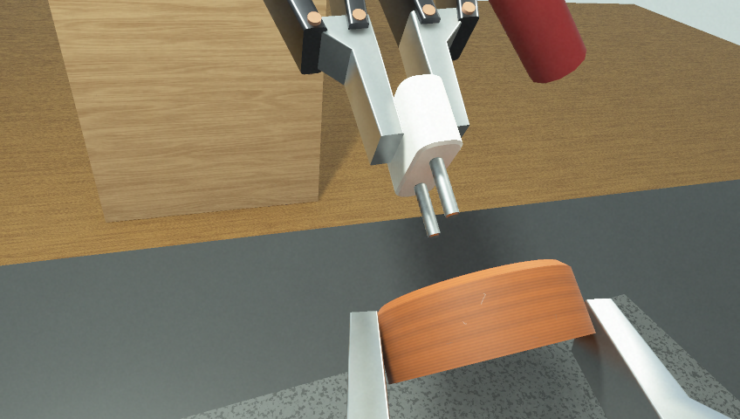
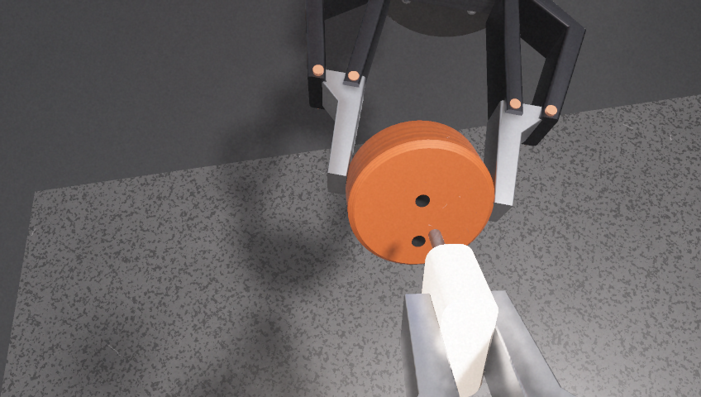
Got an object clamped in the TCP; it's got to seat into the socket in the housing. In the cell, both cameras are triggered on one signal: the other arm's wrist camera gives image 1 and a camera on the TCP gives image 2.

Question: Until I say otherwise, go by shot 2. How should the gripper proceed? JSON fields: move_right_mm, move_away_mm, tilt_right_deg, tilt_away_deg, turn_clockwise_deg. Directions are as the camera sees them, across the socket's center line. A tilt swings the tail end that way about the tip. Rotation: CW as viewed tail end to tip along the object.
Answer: {"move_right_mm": 0.0, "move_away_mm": 0.0, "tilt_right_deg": 0, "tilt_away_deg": 0, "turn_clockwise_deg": 0}

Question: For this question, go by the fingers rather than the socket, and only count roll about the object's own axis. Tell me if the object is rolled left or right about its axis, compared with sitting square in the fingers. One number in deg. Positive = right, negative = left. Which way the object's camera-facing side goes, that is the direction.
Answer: 0.0

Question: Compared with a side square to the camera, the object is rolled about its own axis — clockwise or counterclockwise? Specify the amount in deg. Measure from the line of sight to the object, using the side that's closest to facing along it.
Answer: clockwise, 19.5°
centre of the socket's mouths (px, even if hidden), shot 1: [462, 292]
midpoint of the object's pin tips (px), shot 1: [443, 227]
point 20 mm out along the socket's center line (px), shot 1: [444, 230]
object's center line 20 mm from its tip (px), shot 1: [426, 170]
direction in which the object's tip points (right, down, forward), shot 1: [0.23, 0.92, -0.33]
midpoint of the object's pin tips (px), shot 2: [431, 255]
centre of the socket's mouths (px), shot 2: [420, 221]
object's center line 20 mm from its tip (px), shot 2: [444, 295]
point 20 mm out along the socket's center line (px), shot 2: [431, 253]
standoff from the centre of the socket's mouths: 21 mm
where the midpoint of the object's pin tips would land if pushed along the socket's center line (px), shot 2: [420, 221]
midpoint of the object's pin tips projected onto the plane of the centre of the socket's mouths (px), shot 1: [462, 292]

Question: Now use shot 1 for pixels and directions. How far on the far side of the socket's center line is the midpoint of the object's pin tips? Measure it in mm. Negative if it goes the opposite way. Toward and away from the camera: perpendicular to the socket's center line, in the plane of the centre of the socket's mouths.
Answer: 0
